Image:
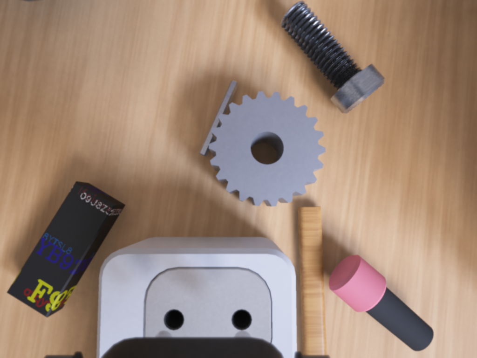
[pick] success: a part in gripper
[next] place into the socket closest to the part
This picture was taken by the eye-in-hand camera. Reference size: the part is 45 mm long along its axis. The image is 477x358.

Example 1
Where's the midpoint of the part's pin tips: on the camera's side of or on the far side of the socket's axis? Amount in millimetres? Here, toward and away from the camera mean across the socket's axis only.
Far side, 0.2 mm
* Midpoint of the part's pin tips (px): (203,339)
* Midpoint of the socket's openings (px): (207,319)
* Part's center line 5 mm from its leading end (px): (201,348)
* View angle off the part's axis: 23 degrees
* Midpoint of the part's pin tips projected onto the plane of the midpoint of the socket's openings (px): (208,320)
